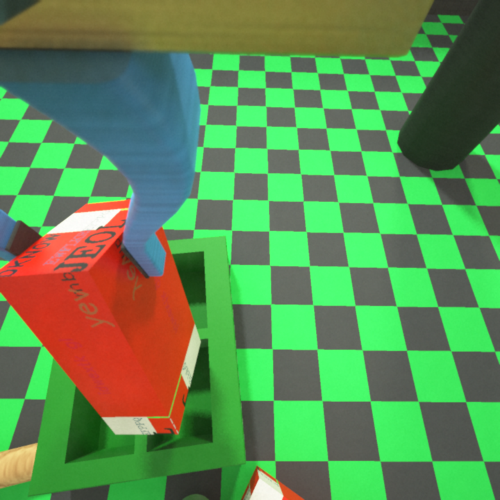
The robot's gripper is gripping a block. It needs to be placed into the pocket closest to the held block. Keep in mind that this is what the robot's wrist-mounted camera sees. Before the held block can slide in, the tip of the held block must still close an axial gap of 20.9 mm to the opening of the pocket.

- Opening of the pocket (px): [179, 390]
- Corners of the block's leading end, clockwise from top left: [153, 343], [200, 341], [178, 434], [115, 434]
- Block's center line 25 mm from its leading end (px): [144, 343]
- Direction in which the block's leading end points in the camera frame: [0.12, 0.83, 0.54]
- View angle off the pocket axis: 11.3°
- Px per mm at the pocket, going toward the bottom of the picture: 2.3
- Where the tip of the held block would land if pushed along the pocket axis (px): [174, 382]
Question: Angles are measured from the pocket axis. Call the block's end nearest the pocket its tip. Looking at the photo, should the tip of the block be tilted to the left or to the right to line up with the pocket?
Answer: To the left.
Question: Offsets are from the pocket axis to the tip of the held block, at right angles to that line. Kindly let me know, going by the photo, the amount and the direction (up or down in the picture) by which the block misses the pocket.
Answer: Up, 3.5 mm
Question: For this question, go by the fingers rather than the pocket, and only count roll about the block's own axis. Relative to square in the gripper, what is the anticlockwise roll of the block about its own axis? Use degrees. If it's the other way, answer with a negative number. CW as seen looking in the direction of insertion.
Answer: -4.5
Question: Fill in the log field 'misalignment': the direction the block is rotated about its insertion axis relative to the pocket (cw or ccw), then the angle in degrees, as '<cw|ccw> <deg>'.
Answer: cw 8.0
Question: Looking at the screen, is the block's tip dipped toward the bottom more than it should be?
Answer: Yes
